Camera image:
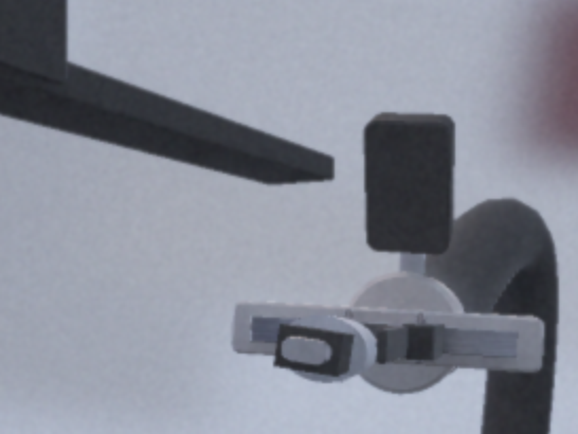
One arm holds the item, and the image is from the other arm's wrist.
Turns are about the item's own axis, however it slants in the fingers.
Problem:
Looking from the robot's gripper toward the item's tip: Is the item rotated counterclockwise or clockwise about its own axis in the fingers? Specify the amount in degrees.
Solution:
Counterclockwise, 6 degrees
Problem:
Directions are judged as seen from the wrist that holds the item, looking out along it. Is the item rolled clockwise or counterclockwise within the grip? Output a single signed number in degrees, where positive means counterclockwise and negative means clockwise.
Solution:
6
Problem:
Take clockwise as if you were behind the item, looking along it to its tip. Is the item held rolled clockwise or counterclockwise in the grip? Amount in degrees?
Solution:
Counterclockwise, 6 degrees
